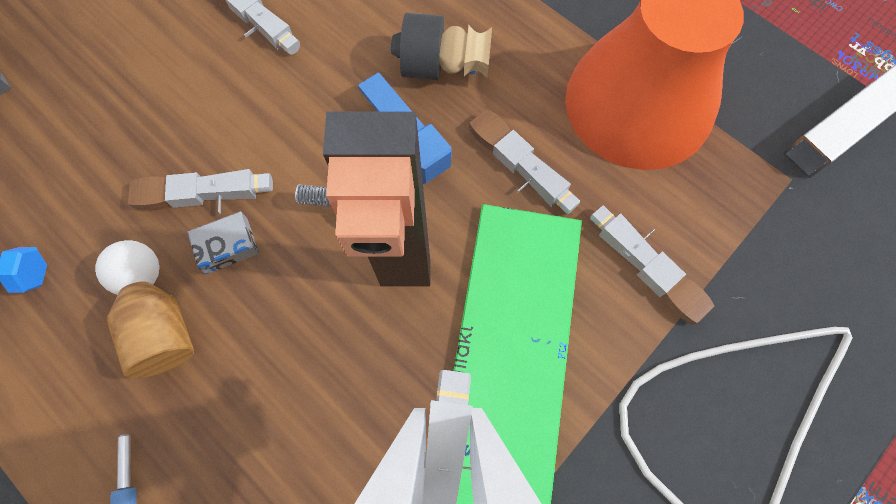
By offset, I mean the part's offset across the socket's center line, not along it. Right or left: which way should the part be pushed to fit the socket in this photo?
It should be pushed to the left.

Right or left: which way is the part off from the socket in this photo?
It's off to the right.

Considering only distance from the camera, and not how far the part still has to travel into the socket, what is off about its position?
It is too far from the camera

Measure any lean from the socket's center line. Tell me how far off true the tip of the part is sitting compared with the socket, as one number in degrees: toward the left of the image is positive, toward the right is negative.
-8°

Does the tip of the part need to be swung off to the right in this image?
No.
